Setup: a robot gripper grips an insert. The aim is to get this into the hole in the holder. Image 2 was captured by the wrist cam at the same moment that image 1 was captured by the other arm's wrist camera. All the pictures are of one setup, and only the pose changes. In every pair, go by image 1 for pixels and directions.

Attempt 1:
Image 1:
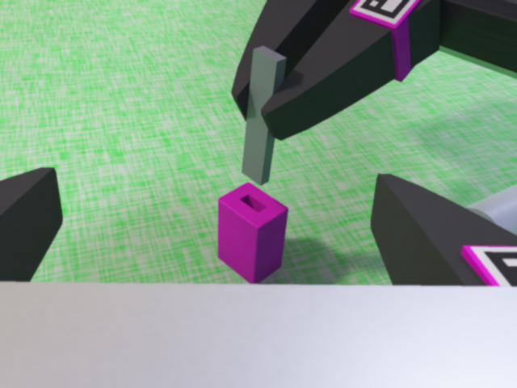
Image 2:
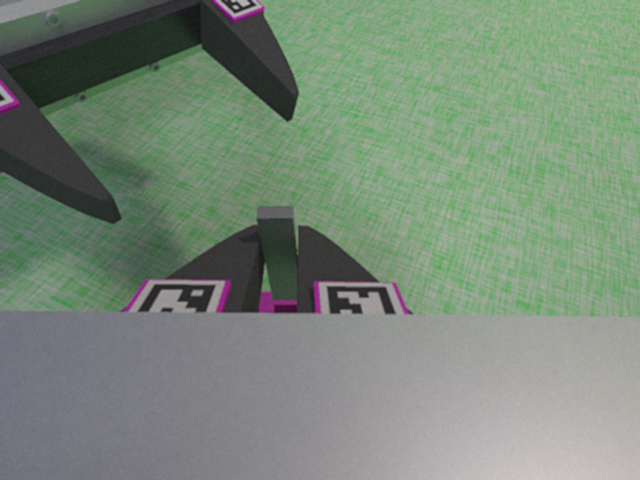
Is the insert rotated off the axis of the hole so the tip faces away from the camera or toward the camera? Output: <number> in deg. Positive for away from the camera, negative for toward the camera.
+2
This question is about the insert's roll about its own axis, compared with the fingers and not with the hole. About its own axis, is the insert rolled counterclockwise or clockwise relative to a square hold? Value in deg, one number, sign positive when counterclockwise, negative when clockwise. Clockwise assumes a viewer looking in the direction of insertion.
0
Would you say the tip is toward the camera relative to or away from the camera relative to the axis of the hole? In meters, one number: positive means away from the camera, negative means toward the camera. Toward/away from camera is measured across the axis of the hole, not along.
0.000
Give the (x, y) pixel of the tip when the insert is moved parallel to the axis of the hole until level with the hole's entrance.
(253, 203)
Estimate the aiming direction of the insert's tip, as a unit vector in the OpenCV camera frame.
[-0.10, 0.76, 0.65]

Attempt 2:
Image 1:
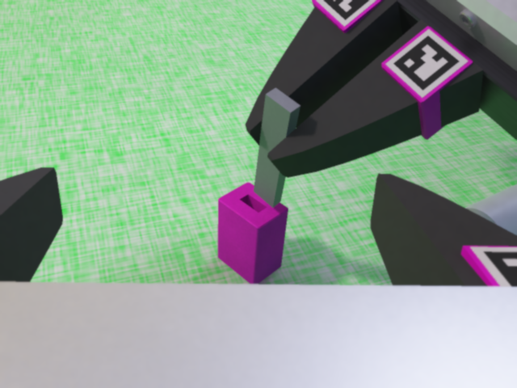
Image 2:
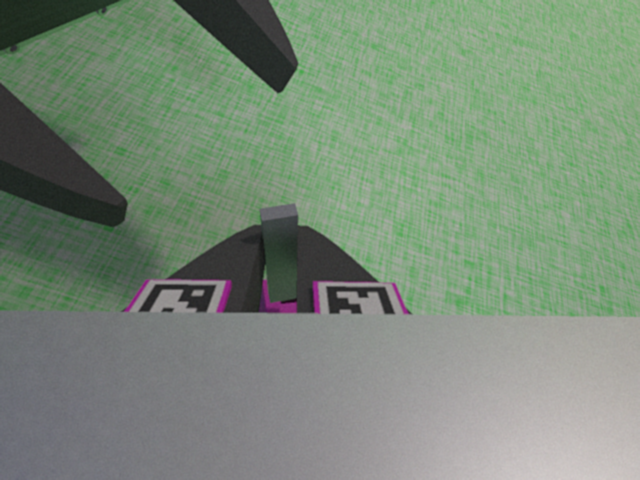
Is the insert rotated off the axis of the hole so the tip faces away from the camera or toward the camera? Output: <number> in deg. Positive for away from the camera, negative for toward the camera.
+15
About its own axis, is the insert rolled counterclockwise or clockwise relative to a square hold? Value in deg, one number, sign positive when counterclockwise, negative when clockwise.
+13
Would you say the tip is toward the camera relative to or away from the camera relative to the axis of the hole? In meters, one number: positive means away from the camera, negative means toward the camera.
-0.003
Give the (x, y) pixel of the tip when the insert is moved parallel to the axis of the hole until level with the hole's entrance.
(265, 209)
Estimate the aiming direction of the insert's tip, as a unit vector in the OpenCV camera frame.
[-0.08, 0.59, 0.80]

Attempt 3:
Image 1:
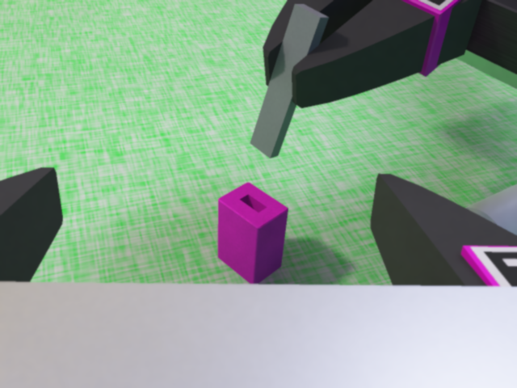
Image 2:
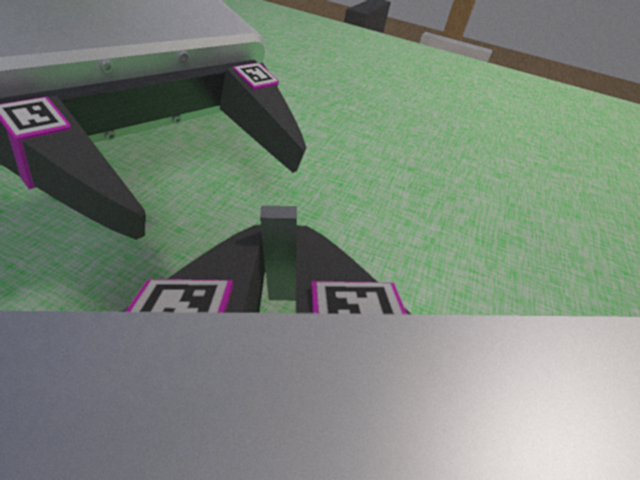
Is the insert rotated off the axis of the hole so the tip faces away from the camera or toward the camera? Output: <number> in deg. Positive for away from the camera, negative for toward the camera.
-5
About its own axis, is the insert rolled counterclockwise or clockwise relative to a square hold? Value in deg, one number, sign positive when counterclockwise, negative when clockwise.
0
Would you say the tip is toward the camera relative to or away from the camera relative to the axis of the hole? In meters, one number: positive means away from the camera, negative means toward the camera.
-0.003
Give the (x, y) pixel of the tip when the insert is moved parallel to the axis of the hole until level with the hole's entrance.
(259, 208)
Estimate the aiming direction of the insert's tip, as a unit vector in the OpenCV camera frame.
[-0.28, 0.79, 0.54]

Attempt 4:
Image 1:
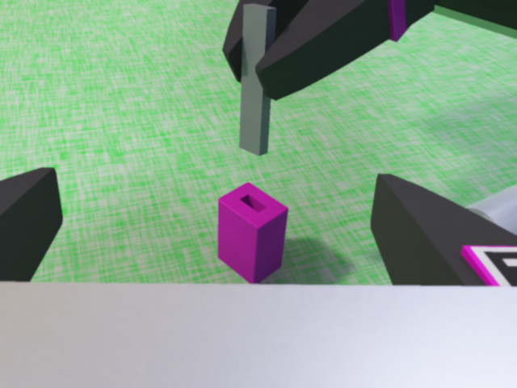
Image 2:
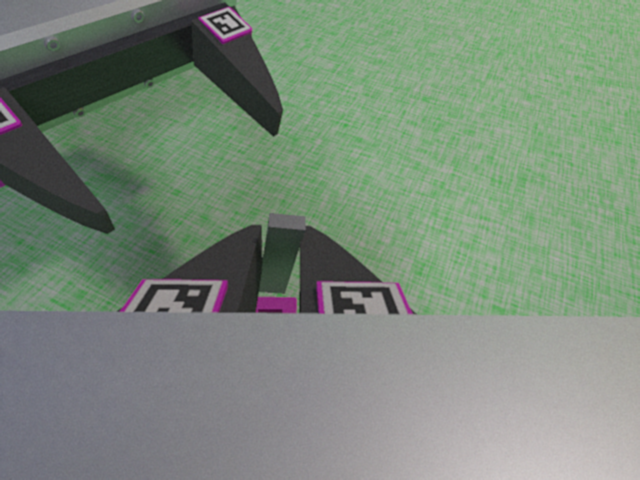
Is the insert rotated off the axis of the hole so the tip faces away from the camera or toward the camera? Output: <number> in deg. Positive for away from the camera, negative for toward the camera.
-10
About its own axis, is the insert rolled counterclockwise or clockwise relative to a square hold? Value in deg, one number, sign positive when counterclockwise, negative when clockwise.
0
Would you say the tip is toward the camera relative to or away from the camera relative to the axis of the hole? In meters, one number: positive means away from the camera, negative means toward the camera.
+0.001
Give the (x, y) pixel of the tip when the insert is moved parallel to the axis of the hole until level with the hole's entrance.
(250, 200)
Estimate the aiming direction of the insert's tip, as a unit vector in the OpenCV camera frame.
[-0.05, 0.88, 0.47]

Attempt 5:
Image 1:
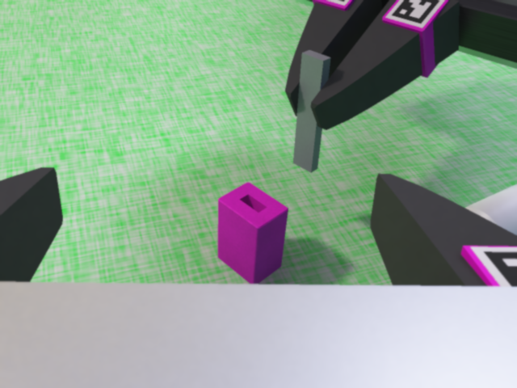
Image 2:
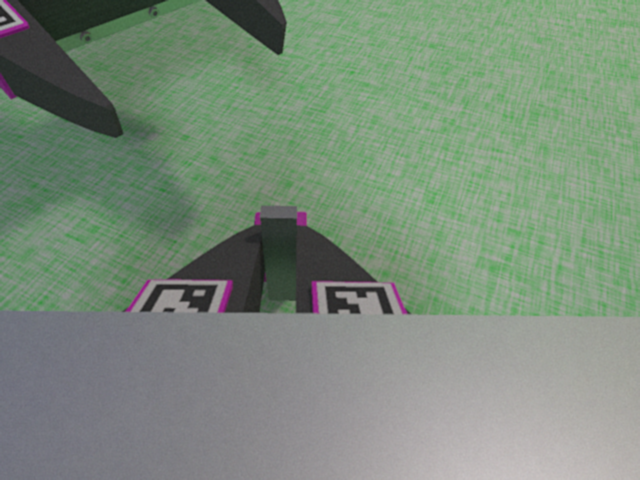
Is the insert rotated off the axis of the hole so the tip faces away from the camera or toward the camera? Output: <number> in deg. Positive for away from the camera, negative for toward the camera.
-2
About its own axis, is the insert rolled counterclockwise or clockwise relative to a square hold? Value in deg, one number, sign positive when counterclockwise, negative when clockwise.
0
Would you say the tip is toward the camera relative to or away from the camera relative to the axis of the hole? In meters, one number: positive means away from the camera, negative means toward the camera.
+0.026
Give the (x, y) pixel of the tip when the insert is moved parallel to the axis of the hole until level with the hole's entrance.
(305, 167)
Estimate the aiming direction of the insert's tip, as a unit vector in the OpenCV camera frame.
[-0.03, 0.80, 0.60]

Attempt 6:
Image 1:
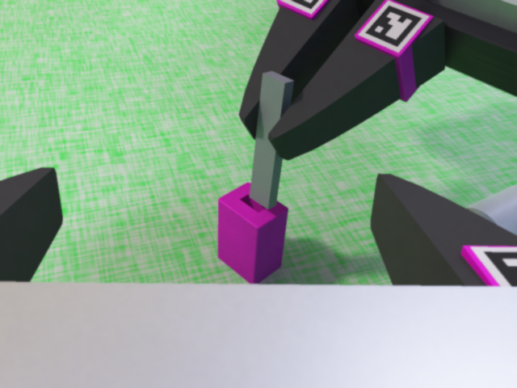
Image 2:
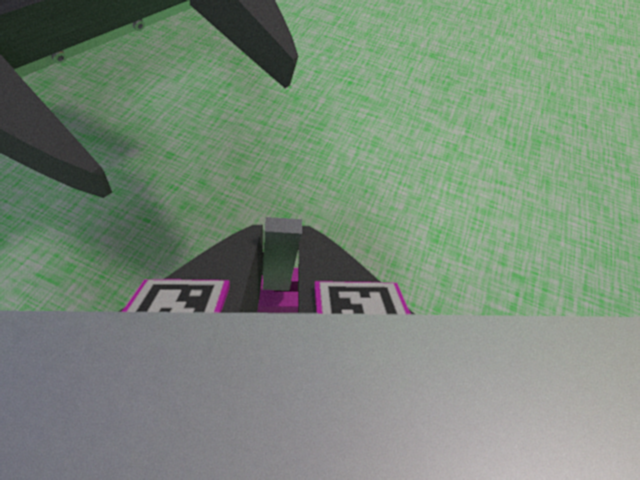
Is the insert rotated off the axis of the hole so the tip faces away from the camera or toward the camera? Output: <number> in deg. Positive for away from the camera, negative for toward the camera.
-6
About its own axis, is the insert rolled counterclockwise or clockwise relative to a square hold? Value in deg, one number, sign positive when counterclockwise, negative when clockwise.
0
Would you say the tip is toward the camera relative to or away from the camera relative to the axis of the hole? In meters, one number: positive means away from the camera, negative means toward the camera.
-0.002
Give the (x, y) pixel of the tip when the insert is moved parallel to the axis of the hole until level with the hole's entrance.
(262, 207)
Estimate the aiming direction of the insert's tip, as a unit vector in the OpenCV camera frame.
[-0.10, 0.84, 0.54]
